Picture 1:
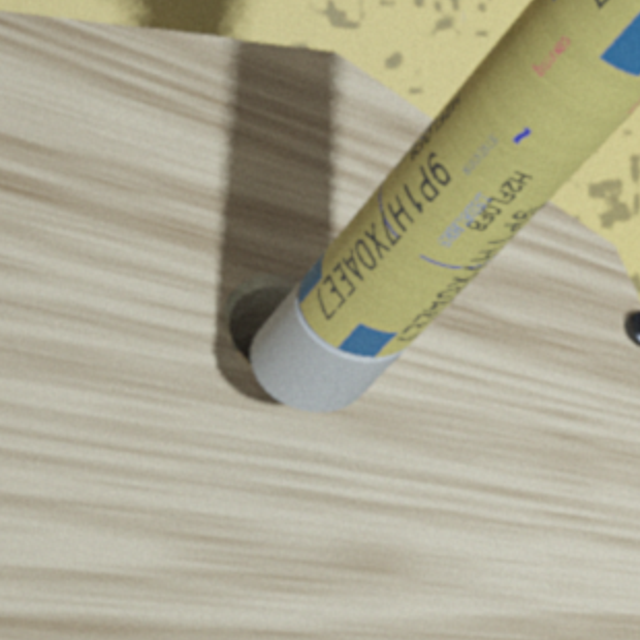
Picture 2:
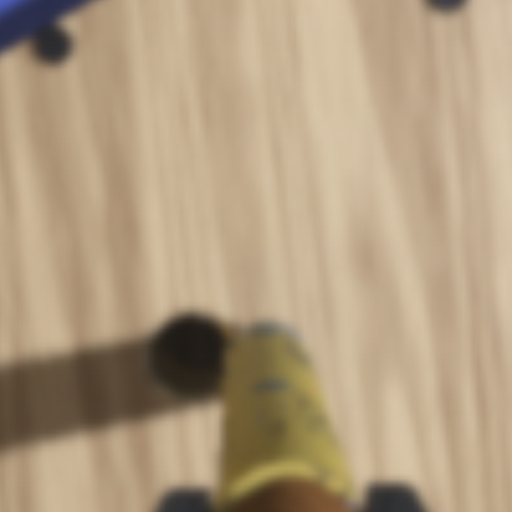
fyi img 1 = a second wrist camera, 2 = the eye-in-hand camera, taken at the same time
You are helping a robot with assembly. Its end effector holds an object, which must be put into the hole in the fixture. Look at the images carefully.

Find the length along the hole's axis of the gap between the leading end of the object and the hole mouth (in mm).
12 mm

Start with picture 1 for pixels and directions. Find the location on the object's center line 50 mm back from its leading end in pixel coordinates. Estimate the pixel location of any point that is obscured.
(523, 125)

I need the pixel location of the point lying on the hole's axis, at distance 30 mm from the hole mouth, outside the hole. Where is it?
(399, 199)

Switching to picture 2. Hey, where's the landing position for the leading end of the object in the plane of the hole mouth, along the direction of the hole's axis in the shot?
(267, 352)

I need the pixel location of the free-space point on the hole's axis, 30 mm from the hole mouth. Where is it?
(178, 380)

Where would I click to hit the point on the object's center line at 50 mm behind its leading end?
(274, 412)

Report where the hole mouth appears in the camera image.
(189, 355)

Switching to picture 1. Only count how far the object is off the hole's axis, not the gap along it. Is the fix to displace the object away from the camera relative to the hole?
Yes

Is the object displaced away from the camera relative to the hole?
No

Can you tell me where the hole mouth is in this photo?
(292, 326)

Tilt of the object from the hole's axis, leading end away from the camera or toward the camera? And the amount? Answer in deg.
Away, 1°

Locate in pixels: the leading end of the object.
(309, 365)

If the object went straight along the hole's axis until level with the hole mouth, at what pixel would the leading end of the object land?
(269, 411)

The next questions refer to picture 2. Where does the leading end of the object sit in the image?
(267, 361)
